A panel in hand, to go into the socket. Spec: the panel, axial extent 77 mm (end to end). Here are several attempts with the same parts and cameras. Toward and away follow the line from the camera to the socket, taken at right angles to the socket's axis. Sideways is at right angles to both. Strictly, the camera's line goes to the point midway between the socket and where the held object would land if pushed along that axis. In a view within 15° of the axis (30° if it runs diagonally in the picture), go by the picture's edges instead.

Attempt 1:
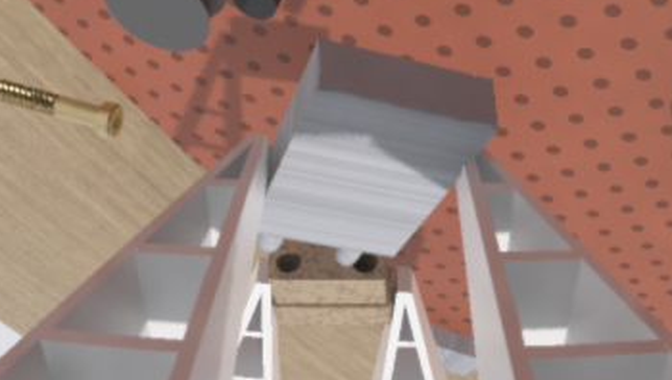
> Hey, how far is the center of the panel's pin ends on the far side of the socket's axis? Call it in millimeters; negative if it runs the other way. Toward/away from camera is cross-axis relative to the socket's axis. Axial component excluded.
0
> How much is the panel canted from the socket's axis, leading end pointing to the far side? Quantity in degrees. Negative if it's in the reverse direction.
+5
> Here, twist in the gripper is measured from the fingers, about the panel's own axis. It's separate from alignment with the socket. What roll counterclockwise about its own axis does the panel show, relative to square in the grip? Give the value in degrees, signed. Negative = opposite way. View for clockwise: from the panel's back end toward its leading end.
0
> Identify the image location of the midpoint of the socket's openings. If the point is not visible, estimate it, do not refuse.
(326, 261)
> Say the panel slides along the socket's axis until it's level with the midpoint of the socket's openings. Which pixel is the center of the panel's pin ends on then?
(310, 266)

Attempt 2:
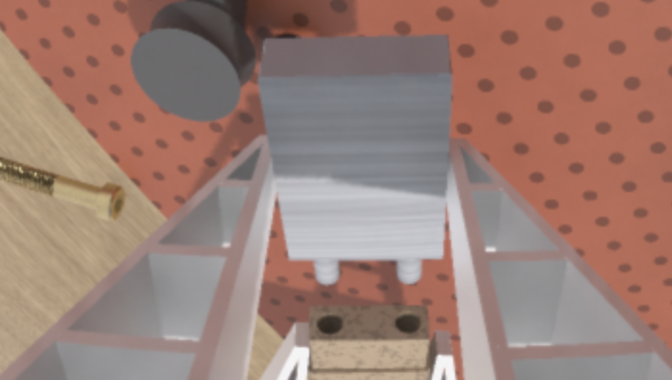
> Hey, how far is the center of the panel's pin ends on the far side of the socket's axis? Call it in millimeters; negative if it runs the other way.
+6
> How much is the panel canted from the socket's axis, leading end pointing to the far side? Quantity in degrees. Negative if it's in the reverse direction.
-1
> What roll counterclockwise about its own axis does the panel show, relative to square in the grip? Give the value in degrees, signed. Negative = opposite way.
0
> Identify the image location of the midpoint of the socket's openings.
(369, 323)
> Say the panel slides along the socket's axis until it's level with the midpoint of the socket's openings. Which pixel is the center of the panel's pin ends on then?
(368, 306)

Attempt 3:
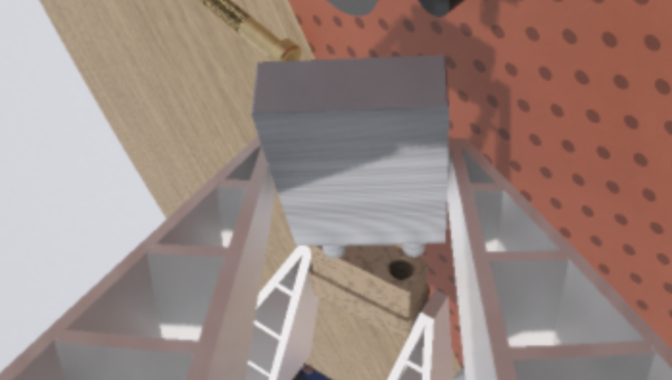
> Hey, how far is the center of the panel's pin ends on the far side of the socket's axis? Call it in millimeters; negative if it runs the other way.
-3
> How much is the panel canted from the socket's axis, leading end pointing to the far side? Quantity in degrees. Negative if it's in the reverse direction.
+5
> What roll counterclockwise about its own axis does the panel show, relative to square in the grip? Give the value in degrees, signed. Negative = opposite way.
0
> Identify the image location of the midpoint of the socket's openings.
(367, 252)
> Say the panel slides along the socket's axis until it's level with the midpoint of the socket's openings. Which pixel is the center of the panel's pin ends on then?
(374, 261)

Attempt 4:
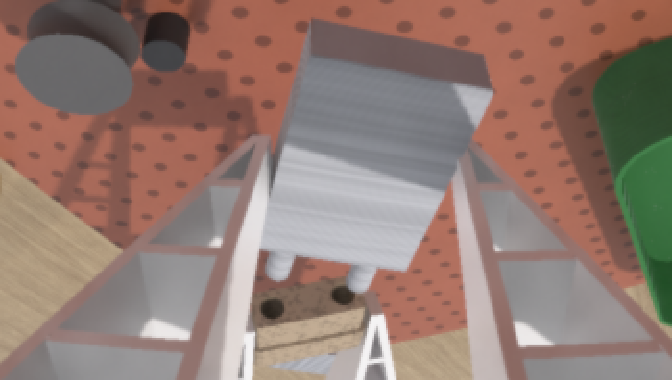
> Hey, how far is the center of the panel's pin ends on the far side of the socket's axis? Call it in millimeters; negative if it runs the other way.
-5
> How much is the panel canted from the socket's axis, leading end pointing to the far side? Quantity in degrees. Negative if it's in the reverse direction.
-13
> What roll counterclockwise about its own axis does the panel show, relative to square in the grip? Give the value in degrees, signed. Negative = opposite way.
+3
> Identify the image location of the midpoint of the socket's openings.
(308, 301)
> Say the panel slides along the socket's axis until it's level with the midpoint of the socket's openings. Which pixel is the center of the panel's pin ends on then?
(311, 317)

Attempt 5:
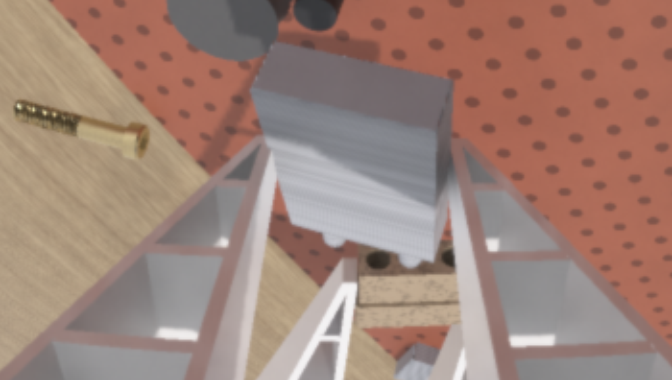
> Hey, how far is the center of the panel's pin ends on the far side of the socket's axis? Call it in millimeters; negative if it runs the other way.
-3
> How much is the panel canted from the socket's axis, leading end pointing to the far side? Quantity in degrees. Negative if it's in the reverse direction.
+7
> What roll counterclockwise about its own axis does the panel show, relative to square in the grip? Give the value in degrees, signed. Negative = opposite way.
-17
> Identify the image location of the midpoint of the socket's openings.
(416, 257)
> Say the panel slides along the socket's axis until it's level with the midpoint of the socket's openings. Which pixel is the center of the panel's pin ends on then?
(372, 264)

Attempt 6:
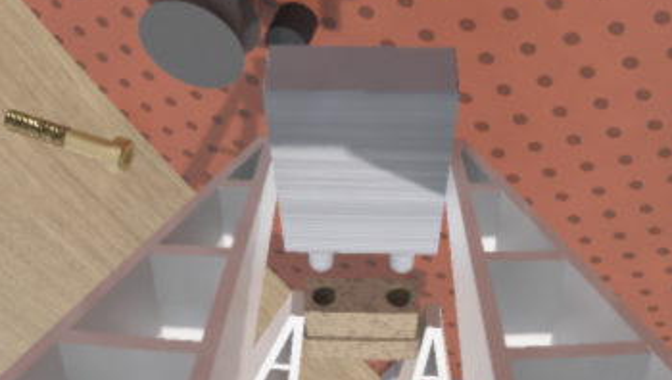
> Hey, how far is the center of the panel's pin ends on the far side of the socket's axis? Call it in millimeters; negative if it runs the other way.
0
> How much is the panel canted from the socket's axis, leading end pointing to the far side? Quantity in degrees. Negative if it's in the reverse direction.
0
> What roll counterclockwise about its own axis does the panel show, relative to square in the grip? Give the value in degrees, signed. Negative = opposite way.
0
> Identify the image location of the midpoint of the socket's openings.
(361, 295)
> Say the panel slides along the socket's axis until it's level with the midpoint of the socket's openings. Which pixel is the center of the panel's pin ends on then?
(361, 295)

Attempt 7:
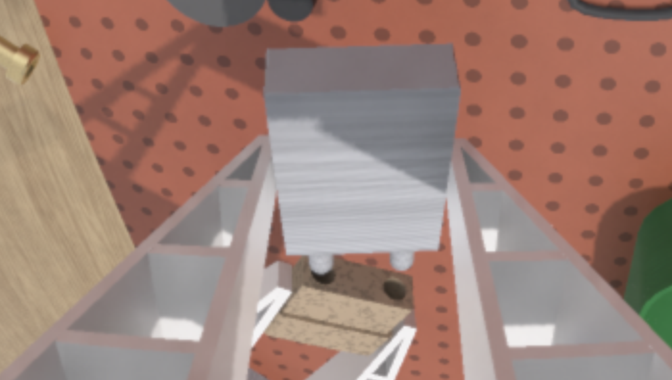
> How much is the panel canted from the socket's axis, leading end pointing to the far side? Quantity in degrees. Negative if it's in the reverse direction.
+15
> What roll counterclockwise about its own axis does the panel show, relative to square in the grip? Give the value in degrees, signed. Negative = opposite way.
+3
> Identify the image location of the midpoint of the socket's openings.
(359, 281)
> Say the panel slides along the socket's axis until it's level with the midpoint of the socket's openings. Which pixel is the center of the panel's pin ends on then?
(351, 274)

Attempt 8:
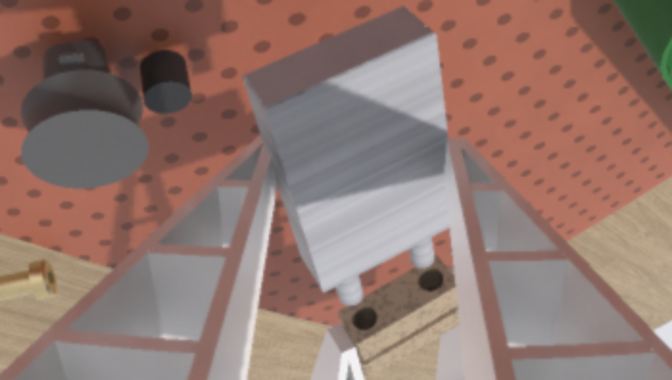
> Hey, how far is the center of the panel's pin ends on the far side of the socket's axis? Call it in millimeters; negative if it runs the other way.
+1
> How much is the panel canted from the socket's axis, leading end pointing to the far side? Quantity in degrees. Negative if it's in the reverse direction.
-14
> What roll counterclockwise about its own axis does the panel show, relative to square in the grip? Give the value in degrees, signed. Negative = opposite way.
+29
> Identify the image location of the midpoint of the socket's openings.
(397, 298)
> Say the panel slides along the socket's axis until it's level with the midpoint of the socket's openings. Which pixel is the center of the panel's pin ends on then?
(391, 296)
